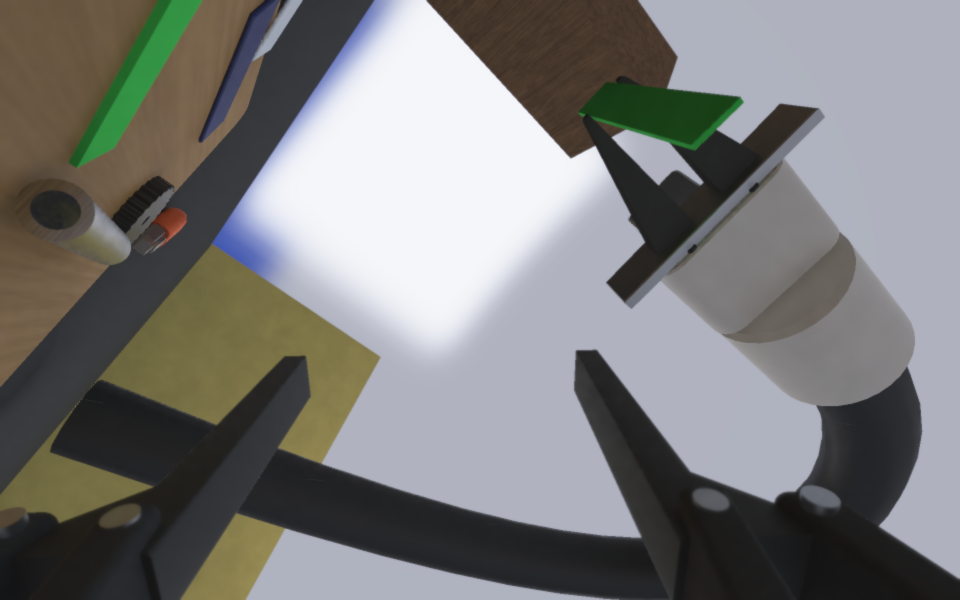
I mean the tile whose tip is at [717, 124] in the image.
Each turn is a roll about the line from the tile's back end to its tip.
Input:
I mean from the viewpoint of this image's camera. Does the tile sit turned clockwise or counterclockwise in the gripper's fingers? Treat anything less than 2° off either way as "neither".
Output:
Clockwise

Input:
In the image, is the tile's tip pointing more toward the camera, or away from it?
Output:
Toward
